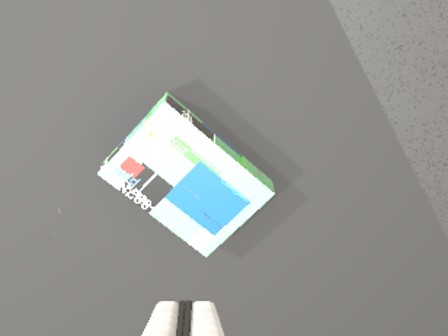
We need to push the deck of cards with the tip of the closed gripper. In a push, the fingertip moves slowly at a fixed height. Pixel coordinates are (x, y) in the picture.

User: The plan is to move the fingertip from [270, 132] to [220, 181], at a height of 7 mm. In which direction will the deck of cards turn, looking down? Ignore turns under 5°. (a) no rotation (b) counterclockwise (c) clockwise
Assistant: c
